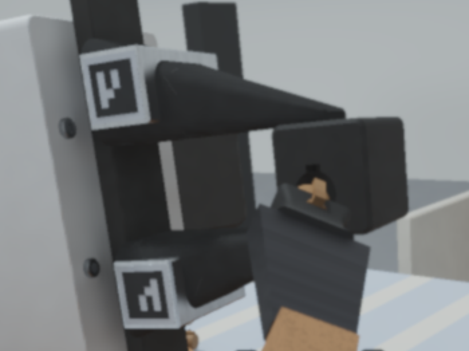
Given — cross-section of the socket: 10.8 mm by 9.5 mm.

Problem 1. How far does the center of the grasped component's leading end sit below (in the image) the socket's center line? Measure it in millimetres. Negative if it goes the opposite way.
1.6
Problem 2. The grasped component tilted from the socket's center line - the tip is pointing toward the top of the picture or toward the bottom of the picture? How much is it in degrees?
up, 22°
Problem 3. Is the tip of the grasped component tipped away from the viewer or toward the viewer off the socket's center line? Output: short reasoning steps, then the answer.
Tip at (308, 203)
30 mm back along its center line: (309, 277)
If it were straight, that would be at (235, 225)
The difference has a component of 46.8 px toward the viewer
At about 5.52 px/mm, that's 46.8 / 5.52 = 8.5 mm
Its tail end leans asin(8.5 / 30) = 16° that way, so its tip points away from the viewer
Final answer: away
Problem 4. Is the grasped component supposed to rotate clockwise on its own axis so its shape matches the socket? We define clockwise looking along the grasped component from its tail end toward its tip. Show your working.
Across its tip, its midline runs from (290, 196) to (327, 211)
Matched to the socket, that would run from (288, 206) to (328, 201)
So it's rolled about 32° clockwise
Final answer: no
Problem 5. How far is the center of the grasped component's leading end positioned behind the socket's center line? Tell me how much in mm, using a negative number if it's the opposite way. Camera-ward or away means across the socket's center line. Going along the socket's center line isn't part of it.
-3.7
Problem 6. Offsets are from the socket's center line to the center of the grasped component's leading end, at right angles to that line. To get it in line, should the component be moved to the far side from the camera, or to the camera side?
To the far side from the camera, 3.7 mm.
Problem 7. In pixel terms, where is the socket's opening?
(315, 193)
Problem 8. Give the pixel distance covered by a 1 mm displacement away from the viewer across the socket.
4.3
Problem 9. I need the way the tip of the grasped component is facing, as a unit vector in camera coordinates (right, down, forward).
[-0.01, -0.53, 0.85]
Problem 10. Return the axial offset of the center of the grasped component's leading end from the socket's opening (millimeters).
13.0 mm
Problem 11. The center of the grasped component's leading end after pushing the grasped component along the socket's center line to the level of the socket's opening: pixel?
(332, 197)
